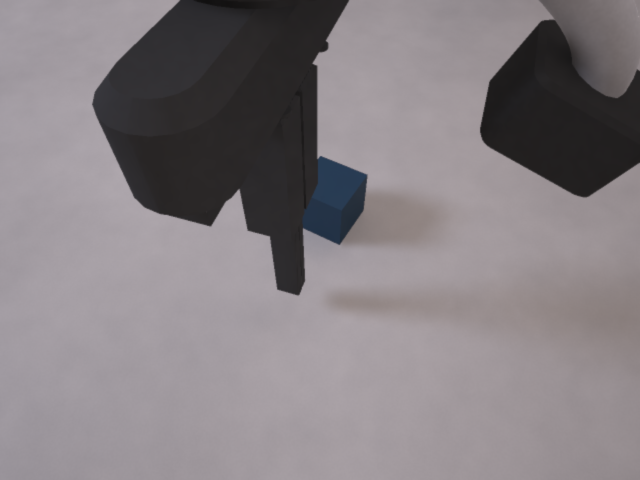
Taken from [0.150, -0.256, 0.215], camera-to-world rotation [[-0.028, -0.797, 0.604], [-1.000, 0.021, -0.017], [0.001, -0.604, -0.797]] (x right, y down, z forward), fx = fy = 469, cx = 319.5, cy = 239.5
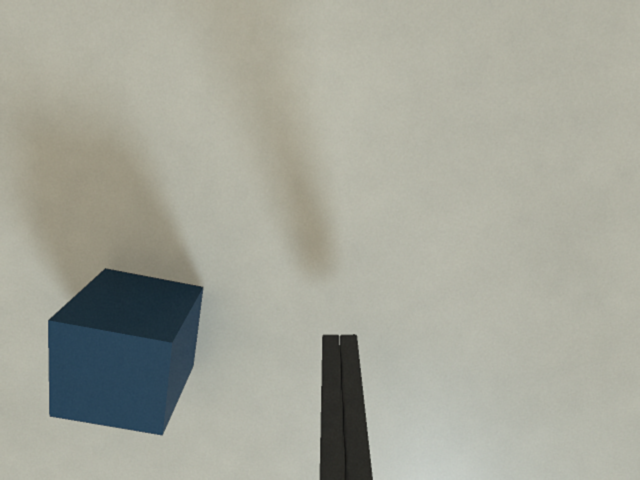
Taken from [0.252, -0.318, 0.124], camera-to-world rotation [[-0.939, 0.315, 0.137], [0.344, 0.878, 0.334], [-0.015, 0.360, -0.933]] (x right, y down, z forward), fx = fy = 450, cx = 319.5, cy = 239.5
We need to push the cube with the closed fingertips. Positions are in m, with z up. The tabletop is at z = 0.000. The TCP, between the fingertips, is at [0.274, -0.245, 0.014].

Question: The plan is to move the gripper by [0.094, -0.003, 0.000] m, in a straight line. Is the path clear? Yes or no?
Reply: No

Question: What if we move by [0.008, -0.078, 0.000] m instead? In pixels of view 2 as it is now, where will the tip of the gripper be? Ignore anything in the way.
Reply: [197, 94]
